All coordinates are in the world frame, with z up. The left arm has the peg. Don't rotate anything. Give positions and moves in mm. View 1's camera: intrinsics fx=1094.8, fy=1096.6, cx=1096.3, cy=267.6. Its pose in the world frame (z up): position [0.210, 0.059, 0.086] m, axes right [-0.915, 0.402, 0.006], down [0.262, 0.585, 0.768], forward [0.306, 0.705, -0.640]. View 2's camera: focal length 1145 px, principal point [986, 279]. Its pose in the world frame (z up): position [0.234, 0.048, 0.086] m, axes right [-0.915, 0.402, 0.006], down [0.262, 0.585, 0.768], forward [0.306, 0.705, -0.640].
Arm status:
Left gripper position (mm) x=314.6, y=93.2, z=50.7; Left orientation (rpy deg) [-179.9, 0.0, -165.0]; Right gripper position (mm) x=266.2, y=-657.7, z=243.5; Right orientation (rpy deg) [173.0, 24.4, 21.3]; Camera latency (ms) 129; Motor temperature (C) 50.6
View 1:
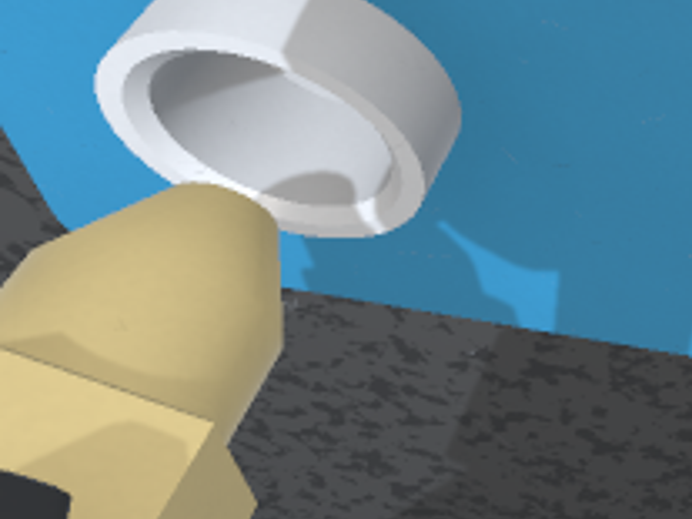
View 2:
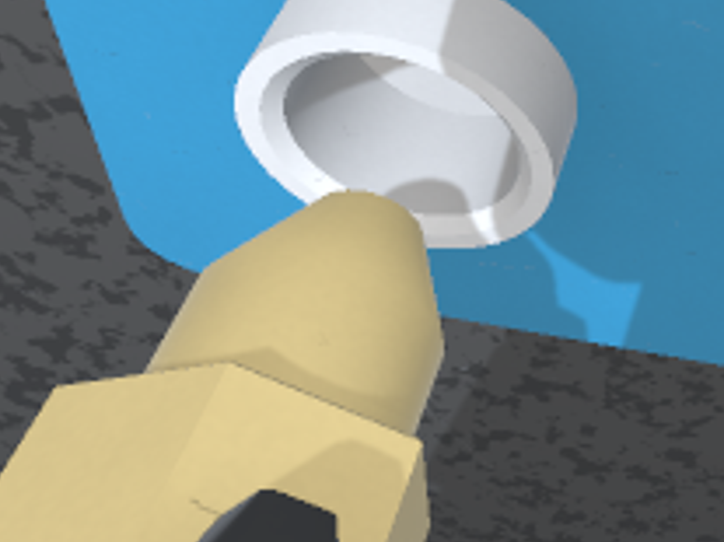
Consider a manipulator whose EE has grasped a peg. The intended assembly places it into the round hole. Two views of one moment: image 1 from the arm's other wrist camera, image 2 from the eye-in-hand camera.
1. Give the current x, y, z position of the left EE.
x=314.6, y=93.2, z=50.7
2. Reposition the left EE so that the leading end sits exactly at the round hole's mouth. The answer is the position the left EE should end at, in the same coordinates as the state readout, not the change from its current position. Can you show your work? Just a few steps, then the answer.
Now at x=314.6, y=93.2, z=50.7
Move by x=0.2, y=-0.2, z=-9.2
x: 314.6 + 0.2 = 314.8
y: 93.2 - 0.2 = 93.0
z: 50.7 - 9.2 = 41.5
Answer: x=314.8, y=93.0, z=41.5
